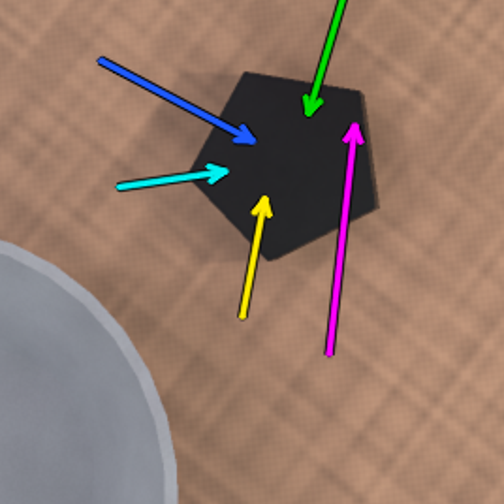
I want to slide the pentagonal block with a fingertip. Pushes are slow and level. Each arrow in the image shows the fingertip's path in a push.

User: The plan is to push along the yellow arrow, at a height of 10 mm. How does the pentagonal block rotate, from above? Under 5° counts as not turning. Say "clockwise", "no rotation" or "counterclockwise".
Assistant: no rotation
